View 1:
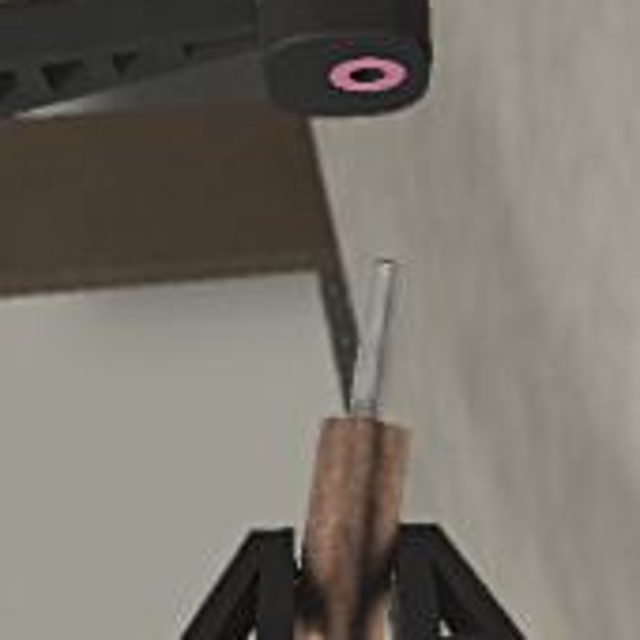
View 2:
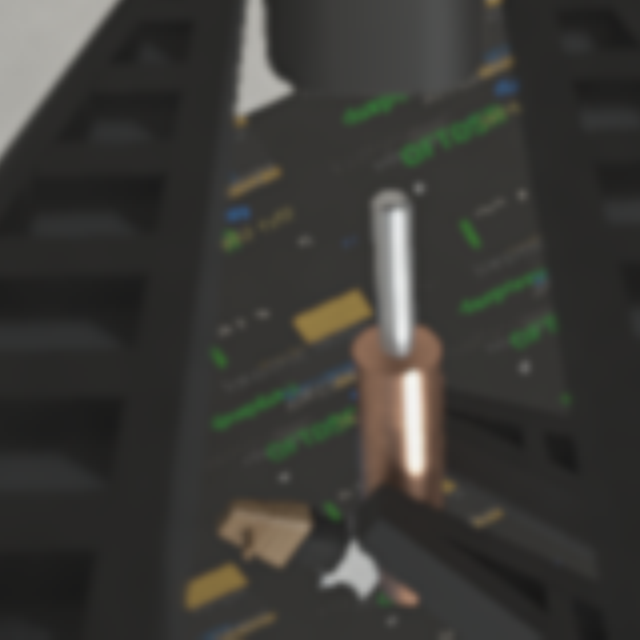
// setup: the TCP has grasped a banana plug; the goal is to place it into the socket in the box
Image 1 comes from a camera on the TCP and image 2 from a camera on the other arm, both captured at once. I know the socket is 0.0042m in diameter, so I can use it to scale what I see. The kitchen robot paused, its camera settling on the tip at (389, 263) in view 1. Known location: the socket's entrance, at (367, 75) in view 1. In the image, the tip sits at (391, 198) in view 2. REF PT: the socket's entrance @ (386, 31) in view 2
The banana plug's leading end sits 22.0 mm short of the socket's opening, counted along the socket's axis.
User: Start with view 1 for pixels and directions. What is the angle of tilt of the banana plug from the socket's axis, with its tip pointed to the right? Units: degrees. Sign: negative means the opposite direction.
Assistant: 10
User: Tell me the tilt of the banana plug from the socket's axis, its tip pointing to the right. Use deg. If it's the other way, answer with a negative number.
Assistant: 10
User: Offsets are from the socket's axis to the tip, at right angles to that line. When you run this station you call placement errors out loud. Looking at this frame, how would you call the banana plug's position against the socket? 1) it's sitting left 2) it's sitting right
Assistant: 2
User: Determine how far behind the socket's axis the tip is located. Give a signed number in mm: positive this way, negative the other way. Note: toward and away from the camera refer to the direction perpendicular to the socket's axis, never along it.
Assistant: 0.1
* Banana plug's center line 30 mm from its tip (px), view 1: (350, 540)
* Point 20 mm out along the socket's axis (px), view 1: (375, 246)
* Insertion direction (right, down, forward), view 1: [-0.04, -0.98, 0.21]
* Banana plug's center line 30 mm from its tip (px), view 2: (400, 447)
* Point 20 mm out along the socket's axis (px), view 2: (391, 191)
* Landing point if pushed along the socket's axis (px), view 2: (385, 24)
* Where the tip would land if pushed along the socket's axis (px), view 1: (380, 74)
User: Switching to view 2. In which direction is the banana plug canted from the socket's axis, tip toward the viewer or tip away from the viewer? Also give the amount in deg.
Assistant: Away, 10°
